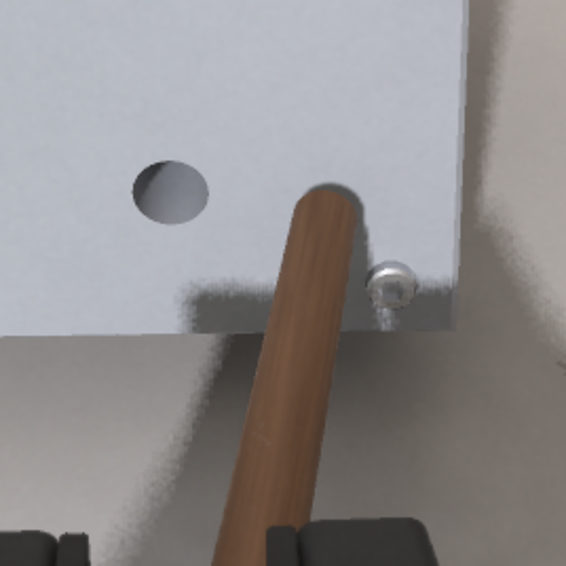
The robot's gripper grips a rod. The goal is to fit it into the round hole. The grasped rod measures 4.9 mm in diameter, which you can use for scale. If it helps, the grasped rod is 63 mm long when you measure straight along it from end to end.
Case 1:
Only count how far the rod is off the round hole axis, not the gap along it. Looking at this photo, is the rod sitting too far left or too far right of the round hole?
It's sitting too far right.

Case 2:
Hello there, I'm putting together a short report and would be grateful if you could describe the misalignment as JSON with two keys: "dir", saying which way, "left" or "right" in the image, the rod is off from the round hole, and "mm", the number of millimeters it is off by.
{"dir": "right", "mm": 12}

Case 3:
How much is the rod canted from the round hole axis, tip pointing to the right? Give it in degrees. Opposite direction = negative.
+10

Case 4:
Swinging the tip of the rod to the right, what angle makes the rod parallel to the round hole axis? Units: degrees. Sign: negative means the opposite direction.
-10

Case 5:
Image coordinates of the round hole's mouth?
(170, 193)

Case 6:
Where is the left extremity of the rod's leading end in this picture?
(300, 210)

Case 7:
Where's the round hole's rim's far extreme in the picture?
(171, 224)

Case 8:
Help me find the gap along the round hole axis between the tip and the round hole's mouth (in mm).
2 mm

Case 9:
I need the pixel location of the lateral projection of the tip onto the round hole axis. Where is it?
(168, 211)

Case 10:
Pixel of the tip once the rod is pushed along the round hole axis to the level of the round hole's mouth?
(324, 194)
